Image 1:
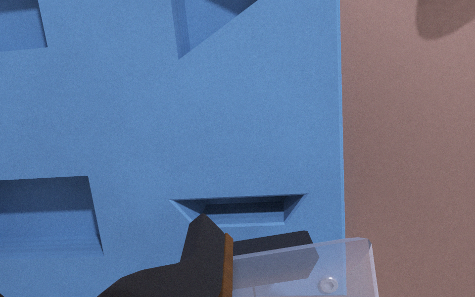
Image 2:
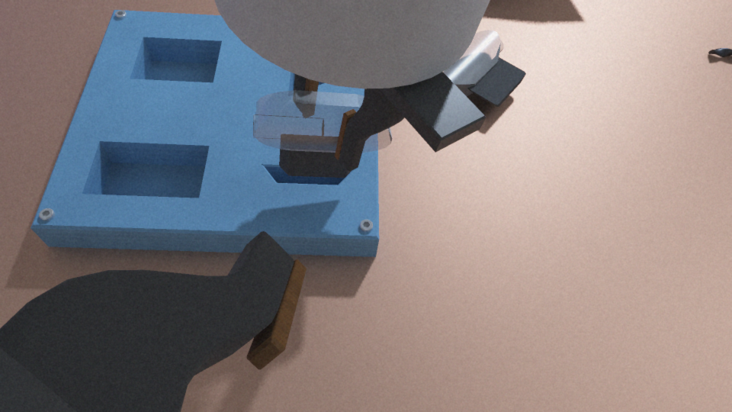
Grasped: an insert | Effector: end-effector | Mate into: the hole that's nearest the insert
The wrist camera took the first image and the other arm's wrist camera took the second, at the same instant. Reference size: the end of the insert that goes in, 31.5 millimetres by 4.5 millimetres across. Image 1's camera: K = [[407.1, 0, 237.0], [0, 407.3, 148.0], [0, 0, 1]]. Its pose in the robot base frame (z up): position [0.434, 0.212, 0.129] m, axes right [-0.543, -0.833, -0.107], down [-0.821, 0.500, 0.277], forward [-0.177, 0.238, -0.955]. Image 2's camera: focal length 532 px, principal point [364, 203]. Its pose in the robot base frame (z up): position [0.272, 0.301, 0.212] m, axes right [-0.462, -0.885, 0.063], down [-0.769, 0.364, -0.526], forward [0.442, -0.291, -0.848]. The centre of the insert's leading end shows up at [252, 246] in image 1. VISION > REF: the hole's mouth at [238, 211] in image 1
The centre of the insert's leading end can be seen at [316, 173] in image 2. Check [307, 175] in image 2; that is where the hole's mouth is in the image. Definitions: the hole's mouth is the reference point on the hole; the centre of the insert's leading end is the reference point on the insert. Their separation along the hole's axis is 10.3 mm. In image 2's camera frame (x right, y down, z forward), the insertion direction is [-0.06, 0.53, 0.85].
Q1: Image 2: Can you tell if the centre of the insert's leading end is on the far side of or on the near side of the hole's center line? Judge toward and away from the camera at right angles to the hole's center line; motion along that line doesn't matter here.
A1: Near side
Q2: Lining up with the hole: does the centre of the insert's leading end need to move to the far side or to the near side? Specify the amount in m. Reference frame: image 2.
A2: 0.006 m to the far side
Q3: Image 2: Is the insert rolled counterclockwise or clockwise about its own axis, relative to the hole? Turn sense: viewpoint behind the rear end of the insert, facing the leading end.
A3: Counterclockwise
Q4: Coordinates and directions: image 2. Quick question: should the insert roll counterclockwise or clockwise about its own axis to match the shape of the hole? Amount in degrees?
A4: 5 deg clockwise
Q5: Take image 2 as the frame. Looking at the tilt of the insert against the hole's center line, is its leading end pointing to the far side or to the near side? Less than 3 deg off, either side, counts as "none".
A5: Near side
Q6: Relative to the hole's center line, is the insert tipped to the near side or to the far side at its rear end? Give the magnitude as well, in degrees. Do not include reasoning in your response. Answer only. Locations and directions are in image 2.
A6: 7 deg to the far side
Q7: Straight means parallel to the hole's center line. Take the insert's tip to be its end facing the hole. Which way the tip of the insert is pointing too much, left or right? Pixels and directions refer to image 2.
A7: It points too much to the left.
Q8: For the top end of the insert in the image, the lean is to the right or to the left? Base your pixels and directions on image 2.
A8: right
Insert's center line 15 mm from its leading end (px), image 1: [252, 269]
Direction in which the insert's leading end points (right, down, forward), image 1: [0.02, -0.13, 0.99]
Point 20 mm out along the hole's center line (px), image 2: [306, 147]
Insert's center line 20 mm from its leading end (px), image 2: [321, 138]
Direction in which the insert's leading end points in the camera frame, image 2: [-0.16, 0.63, 0.76]
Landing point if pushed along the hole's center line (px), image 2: [317, 186]
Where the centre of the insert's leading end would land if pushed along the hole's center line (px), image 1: [254, 229]
